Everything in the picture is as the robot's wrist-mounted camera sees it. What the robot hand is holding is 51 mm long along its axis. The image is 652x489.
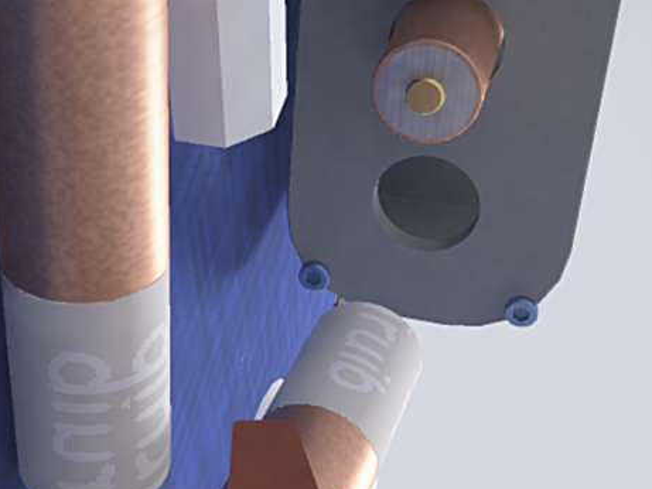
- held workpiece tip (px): (366, 349)
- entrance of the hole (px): (425, 204)
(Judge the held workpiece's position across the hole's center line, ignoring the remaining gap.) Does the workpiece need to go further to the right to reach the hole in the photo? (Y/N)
Y
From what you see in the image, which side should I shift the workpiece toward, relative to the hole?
The right
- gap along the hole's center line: 40 mm
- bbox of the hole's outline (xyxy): [372, 155, 480, 251]
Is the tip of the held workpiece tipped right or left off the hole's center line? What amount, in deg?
right, 4°
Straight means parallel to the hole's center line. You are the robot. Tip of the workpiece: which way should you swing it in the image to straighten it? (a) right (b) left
b
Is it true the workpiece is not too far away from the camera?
No
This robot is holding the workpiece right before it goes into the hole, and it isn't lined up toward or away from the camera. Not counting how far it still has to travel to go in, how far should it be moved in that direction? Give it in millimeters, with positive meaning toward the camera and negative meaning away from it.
+1 mm
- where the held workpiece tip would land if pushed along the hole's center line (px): (417, 207)
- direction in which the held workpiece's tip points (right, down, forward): [0.38, -0.48, 0.79]
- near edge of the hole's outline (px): (442, 158)
